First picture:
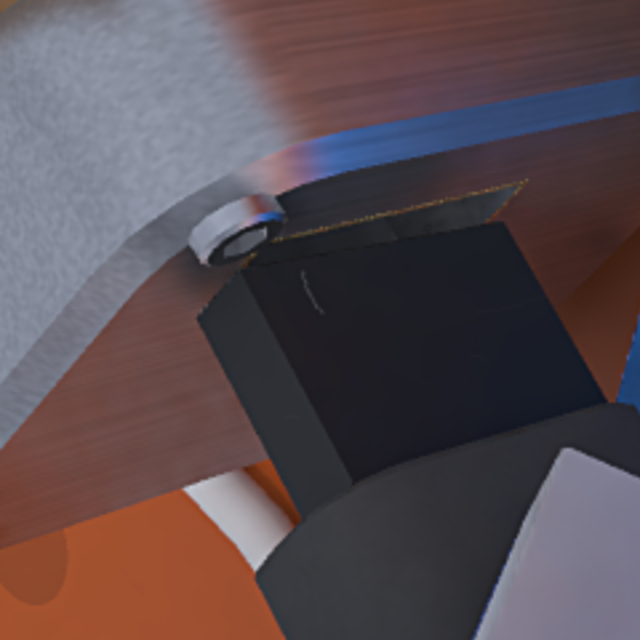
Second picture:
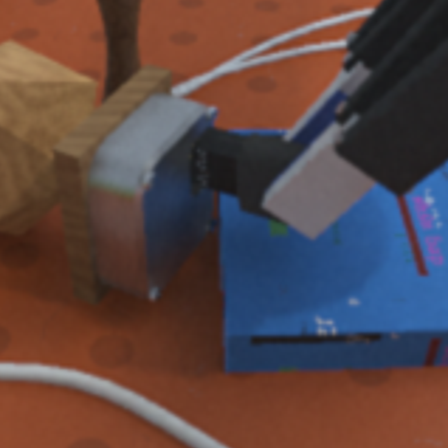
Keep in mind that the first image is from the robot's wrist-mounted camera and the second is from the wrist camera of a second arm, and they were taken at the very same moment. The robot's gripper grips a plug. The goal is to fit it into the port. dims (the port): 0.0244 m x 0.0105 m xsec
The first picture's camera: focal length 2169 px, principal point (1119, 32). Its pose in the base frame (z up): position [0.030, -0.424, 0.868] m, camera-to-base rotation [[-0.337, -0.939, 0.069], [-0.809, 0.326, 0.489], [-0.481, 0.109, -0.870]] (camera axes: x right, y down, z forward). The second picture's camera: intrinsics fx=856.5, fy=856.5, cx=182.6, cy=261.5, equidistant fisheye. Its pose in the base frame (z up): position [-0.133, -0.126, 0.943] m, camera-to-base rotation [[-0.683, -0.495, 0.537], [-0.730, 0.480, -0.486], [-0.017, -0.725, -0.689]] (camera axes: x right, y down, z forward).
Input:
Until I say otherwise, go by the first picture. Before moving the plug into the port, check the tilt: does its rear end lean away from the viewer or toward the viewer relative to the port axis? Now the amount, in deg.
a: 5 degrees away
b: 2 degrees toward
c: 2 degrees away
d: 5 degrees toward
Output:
b
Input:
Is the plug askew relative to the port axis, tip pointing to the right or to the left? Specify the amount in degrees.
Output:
Right, 2 degrees
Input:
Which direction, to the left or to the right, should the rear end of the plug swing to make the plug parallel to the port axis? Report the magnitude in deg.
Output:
Right, 2 degrees
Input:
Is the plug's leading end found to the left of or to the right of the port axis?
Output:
Left
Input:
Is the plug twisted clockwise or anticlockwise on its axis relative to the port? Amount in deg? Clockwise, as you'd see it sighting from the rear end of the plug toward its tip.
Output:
Clockwise, 1 degree
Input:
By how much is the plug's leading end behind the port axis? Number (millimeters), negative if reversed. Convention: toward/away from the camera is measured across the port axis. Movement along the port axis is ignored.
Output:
-3.1
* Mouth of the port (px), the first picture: (365, 251)
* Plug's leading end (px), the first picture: (343, 279)
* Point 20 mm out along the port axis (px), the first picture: (503, 478)
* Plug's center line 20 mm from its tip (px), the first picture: (473, 516)
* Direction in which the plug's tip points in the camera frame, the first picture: [-0.55, -0.80, 0.26]
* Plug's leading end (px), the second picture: (203, 160)
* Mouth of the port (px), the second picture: (197, 168)
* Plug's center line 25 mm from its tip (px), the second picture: (267, 177)
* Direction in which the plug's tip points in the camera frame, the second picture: [-0.87, -0.29, 0.39]
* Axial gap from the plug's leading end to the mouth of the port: 2.0 mm
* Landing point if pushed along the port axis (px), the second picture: (198, 158)
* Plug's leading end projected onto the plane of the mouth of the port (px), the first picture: (329, 256)
